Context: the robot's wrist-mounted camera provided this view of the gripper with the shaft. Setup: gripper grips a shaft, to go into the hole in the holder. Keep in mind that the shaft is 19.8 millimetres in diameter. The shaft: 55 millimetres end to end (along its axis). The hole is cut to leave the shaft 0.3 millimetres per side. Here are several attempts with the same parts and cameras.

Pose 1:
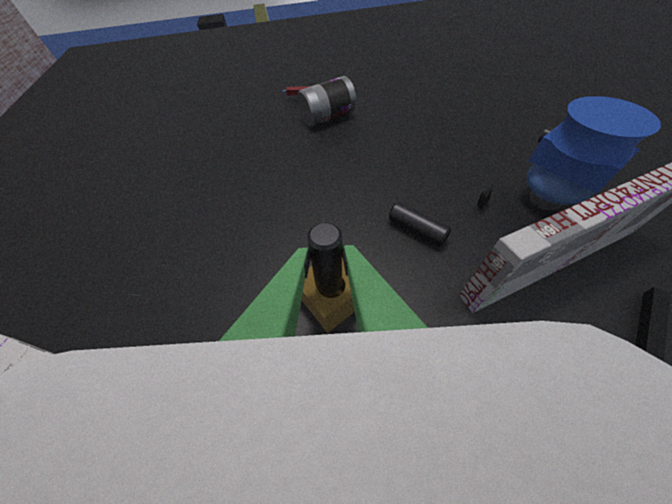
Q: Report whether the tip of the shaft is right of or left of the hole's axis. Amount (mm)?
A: 1.7 mm left

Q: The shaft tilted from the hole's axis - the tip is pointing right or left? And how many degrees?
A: 2° left

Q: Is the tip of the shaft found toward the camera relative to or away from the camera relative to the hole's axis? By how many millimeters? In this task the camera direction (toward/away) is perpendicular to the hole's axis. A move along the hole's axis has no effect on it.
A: 1.7 mm away

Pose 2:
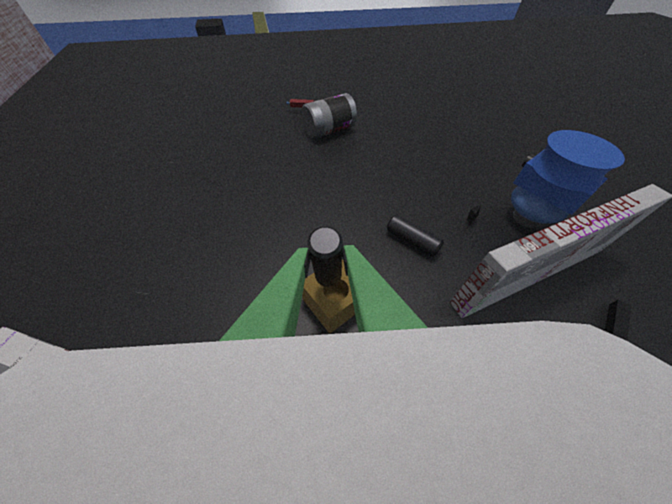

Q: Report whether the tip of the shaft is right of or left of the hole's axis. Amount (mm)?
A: 5.8 mm left

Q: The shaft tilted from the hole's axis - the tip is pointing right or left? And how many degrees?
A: 1° right

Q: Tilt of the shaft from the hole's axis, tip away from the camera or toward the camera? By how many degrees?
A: 12° away

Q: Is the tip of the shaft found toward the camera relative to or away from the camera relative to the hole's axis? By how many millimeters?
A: 2.3 mm away

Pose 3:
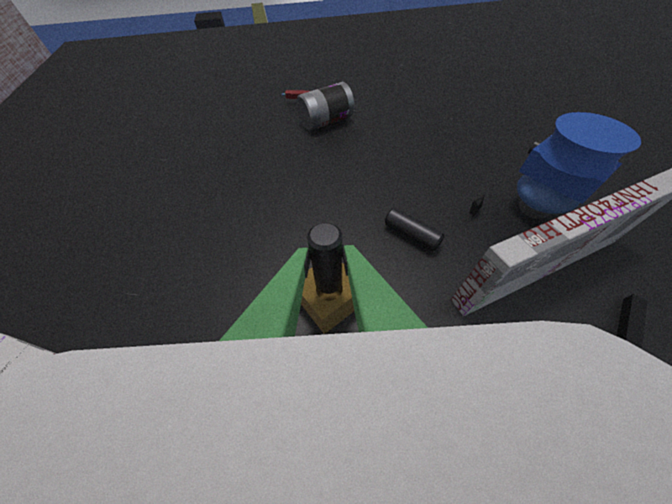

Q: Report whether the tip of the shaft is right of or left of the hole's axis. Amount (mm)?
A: 0.0 mm

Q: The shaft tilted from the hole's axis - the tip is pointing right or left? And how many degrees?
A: 0°

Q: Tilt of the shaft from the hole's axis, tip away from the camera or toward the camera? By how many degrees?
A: 0°

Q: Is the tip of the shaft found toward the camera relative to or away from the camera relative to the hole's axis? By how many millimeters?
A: 0.0 mm

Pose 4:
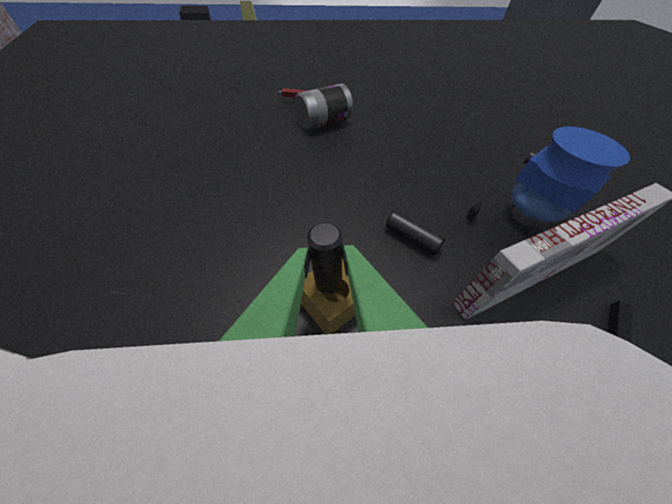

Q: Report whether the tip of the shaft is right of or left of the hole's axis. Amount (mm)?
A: 5.2 mm left

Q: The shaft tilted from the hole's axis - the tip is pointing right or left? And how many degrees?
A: 4° right

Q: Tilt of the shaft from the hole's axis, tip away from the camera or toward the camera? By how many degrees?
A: 1° away

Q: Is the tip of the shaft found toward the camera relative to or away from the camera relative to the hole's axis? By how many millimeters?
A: 3.0 mm away

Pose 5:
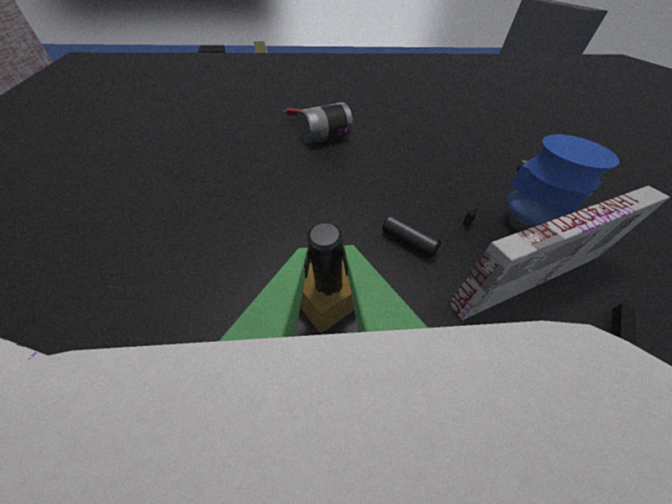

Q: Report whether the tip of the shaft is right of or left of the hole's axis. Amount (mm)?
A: 0.0 mm

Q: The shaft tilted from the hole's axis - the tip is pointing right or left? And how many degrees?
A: 4° right

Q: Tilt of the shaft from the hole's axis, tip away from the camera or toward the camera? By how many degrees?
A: 6° away

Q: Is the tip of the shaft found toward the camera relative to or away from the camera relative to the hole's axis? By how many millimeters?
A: 0.1 mm toward

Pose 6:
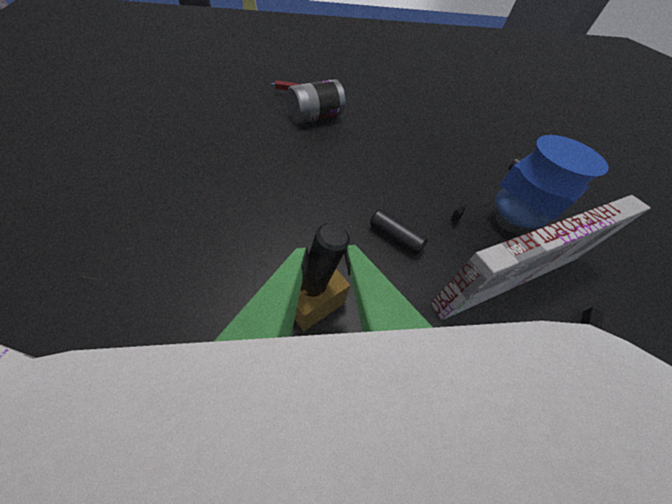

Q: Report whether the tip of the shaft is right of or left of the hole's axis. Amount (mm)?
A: 0.1 mm right

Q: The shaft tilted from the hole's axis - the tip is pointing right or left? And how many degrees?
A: 10° left

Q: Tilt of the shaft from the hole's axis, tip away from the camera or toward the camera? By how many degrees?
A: 1° toward

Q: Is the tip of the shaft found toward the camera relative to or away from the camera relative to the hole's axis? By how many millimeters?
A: 0.0 mm

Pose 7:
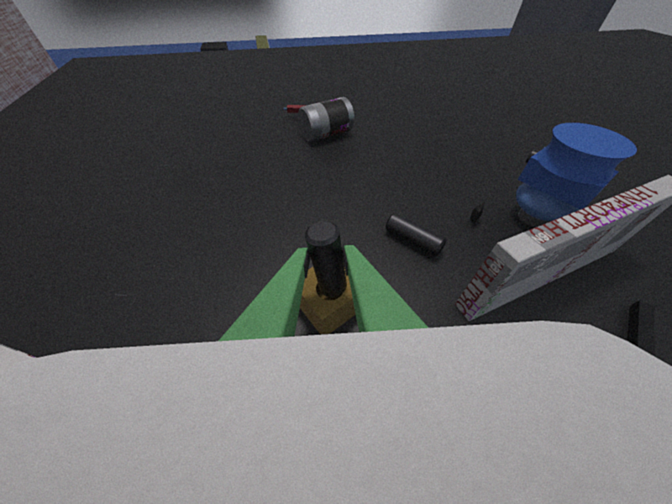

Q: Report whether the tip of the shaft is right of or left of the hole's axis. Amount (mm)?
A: 2.4 mm right

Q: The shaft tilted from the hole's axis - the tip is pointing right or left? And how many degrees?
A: 7° right

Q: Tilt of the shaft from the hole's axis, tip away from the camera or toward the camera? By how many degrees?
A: 2° toward

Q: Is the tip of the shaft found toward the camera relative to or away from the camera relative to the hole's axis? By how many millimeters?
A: 0.1 mm away

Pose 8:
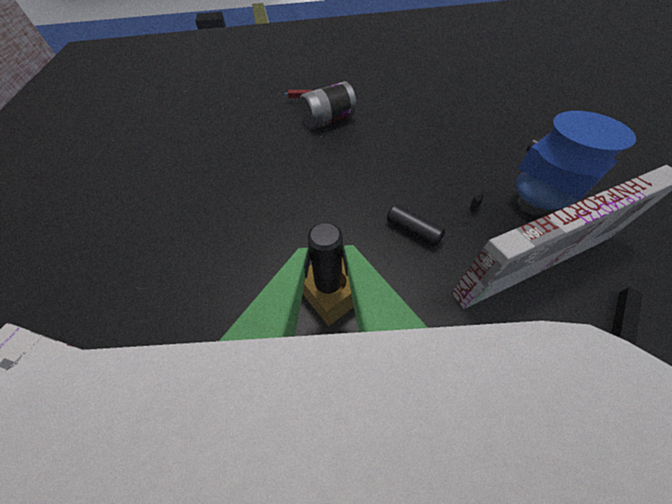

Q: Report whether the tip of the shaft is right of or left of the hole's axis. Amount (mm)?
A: 4.0 mm left

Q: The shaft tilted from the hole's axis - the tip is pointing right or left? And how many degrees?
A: 1° left

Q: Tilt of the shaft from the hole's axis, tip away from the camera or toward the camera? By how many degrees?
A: 0°

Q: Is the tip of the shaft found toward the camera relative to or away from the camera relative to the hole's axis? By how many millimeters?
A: 6.9 mm toward
